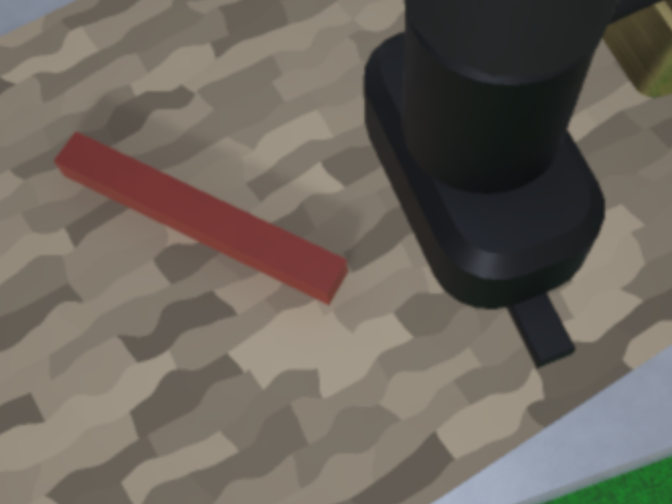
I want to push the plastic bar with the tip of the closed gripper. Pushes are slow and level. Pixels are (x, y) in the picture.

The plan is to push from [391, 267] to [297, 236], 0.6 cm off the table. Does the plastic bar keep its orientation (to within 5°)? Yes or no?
Yes
